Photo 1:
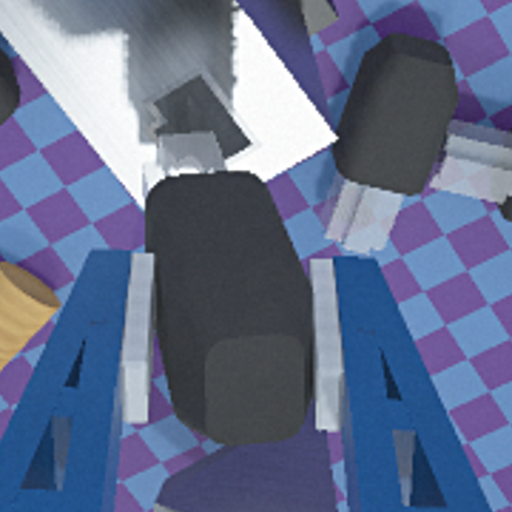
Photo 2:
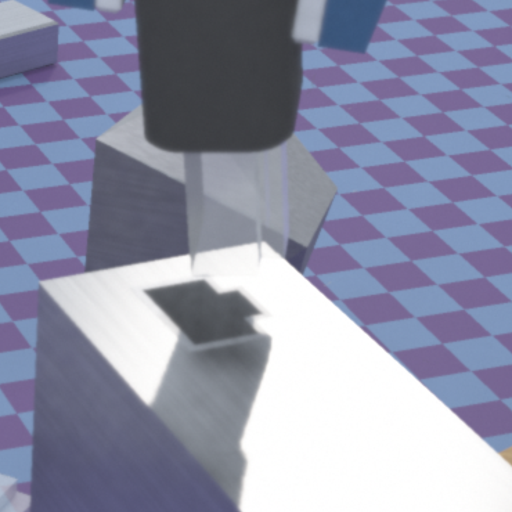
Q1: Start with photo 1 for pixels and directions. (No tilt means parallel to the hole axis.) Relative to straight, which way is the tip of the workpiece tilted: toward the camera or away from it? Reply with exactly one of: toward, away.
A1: away
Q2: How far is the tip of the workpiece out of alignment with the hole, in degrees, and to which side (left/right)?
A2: 7 degrees, left
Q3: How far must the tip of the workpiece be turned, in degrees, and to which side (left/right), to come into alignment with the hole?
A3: 7 degrees, right
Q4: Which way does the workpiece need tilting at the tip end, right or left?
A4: Right
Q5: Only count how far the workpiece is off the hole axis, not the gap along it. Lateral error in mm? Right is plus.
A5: -3 mm
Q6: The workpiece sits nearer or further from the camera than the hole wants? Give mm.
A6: Further, 4 mm.
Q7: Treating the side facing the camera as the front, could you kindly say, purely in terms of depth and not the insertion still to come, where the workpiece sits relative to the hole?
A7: Behind it
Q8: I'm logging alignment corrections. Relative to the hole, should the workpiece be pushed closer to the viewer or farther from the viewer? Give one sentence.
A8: It should be pushed closer to the viewer.
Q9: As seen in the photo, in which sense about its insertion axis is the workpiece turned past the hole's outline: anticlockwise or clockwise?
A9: clockwise
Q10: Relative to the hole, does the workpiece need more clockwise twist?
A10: No.
